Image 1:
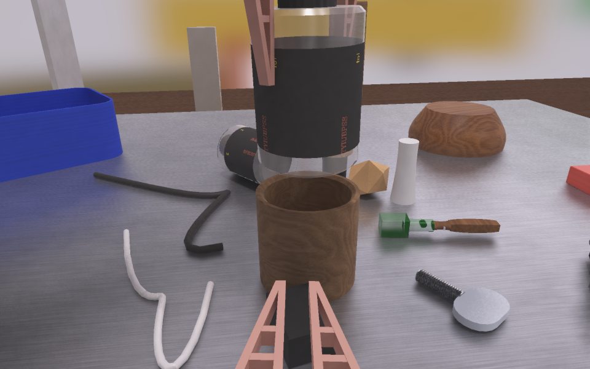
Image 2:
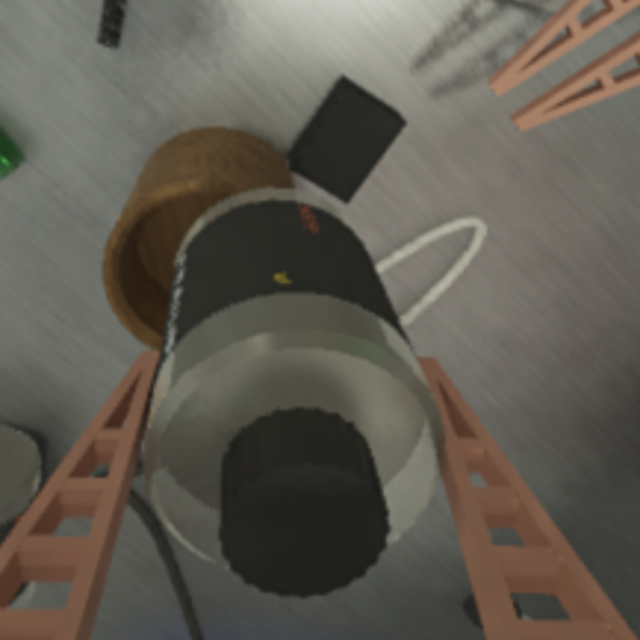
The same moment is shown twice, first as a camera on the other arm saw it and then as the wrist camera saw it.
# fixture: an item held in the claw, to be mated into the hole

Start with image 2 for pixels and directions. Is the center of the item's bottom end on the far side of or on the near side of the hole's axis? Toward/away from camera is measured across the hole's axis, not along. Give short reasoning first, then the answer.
Image 2: leading end at (272, 277), hole at (204, 277)
Image 1: leading end at (308, 158), hole at (307, 189)
Let g be the gap along the axis, d the offset away from image 2's camera, and s the offset to the right in image 2
s ≈ 17.8 mm
In image 2 it looks -2.5 mm out along the axis: 0.47 g + 0.88 d - 0.08 s = -2.5
In image 1 it looks 14.5 mm out along the axis: 0.91 g + 0.26 d - 0.31 s = 14.5
Solving: g = 26.4 mm, d = -15.3 mm
Answer: near side

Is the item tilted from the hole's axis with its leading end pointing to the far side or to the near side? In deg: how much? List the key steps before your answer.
If it were straight, the item would be seen about 27° from end-on
It's seen about 27° from end-on
Its rear end leans 27 - 27 = 0°
Answer: 0°

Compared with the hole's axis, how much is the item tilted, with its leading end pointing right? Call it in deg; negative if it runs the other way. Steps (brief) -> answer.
Leading end at (272, 277)
50 mm back along its center line: (288, 405)
If it were straight, that would be at (277, 409)
The difference has a component of 11.5 px right
At about 5.68 px/mm, that's 11.5 / 5.68 = 2.0 mm
Its rear end leans asin(2.0 / 50) = 2° that way, so its leading end points left
Answer: -2
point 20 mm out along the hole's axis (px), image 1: (307, 155)
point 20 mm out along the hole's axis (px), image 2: (198, 313)
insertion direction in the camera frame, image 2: [-0.03, -0.34, 0.94]
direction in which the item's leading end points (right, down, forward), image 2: [-0.07, -0.33, 0.94]
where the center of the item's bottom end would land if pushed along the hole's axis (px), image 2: (270, 232)
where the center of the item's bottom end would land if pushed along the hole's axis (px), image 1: (308, 208)
